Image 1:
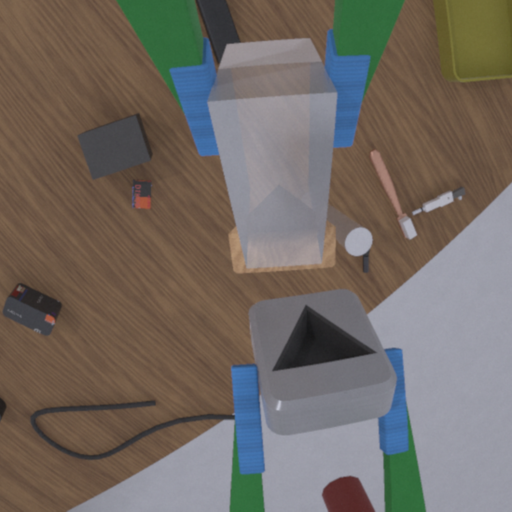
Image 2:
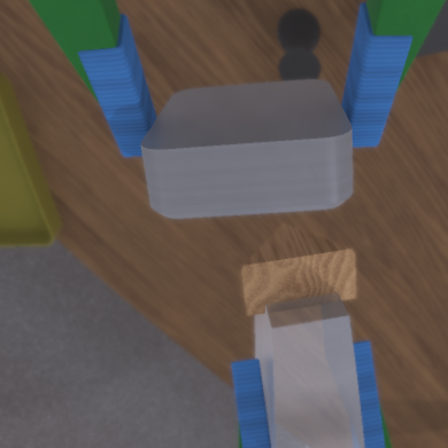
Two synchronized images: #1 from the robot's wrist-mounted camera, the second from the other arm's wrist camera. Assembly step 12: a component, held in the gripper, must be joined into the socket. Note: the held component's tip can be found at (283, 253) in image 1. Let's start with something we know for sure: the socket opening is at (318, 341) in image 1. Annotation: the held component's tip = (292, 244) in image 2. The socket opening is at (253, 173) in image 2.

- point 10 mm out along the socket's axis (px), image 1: (319, 320)
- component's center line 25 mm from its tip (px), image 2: (298, 318)
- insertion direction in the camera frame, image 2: [-0.11, -0.93, -0.36]
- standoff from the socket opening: 28 mm
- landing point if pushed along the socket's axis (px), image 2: (287, 150)
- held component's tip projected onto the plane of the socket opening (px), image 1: (285, 317)

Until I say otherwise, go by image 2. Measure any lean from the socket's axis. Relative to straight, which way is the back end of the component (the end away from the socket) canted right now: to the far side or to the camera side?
Camera side

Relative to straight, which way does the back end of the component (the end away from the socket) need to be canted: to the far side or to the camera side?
Far side

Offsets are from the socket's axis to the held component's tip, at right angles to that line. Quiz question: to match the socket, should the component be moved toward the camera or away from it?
Toward it

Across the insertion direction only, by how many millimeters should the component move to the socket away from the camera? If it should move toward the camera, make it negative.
-15 mm

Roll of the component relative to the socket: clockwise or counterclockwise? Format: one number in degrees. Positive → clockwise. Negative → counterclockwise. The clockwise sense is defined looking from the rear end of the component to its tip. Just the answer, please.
+8

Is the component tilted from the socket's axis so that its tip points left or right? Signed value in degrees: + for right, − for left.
-2

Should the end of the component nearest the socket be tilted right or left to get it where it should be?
right

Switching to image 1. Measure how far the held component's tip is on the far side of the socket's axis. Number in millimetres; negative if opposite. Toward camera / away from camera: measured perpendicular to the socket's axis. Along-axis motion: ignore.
+13
